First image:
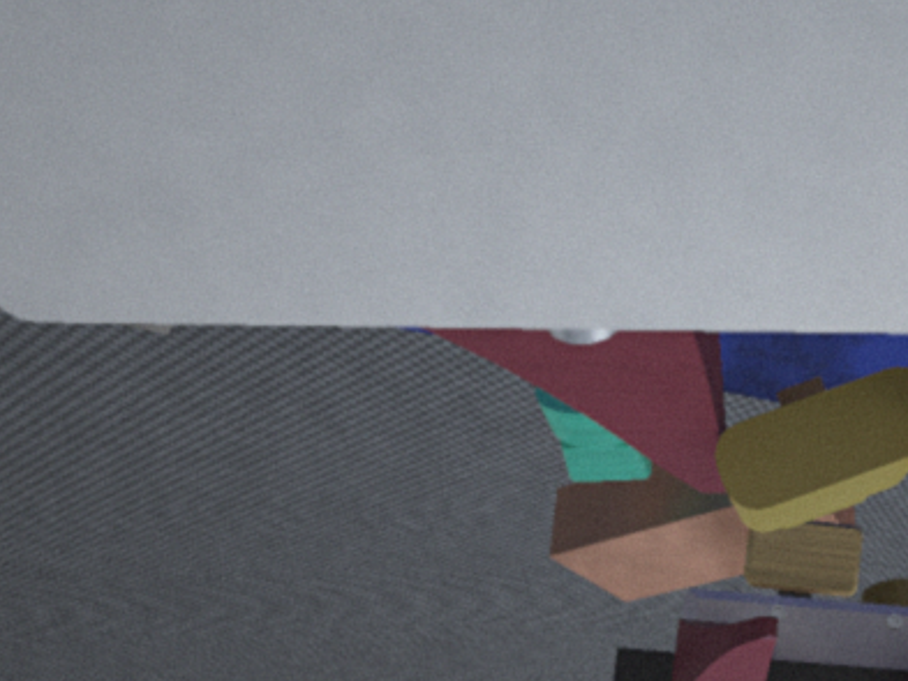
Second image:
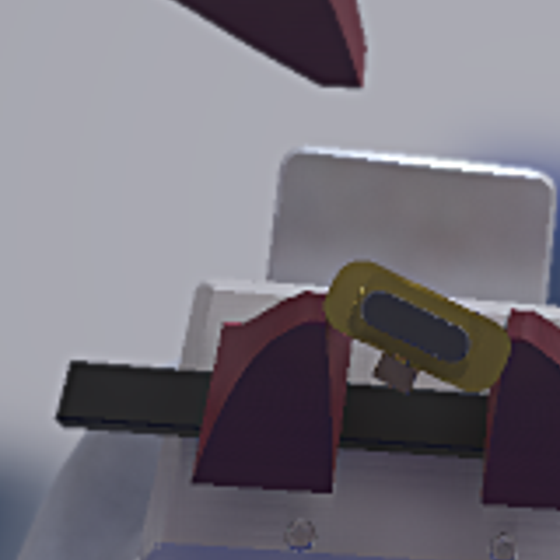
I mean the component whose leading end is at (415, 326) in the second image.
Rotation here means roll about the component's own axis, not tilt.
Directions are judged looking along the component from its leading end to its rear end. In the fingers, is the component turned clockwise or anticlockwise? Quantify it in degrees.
clockwise, 21°
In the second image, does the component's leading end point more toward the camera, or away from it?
toward
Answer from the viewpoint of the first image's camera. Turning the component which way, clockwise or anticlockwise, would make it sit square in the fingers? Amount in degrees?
clockwise, 21°
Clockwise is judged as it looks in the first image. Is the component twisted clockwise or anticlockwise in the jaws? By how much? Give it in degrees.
anticlockwise, 21°
